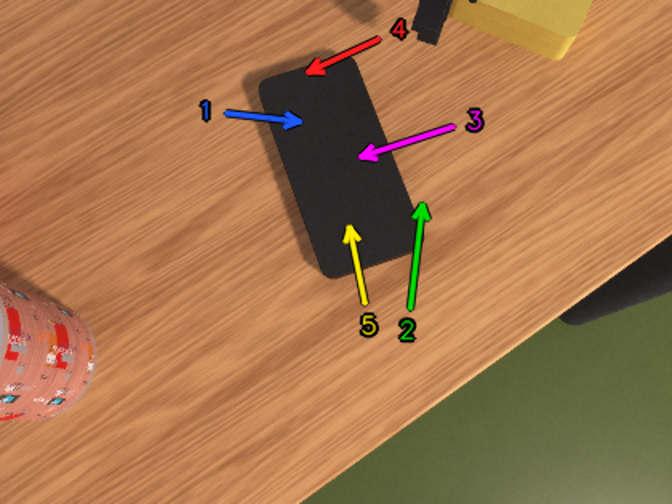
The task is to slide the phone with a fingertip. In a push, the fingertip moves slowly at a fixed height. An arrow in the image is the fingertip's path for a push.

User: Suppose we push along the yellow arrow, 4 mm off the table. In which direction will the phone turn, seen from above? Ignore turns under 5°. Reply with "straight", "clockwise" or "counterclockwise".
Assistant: straight
